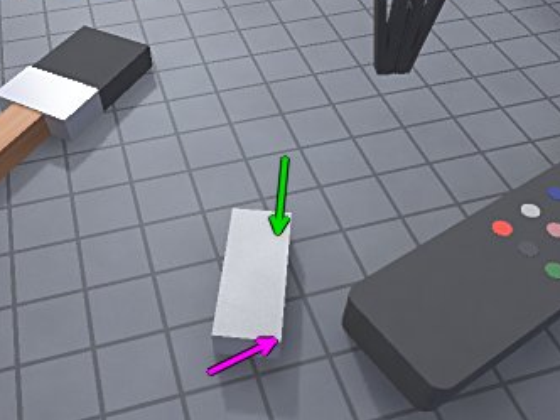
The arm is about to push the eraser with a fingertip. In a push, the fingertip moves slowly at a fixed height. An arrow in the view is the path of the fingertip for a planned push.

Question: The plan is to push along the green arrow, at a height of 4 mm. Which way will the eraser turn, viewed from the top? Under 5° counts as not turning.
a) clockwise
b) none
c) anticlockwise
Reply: b
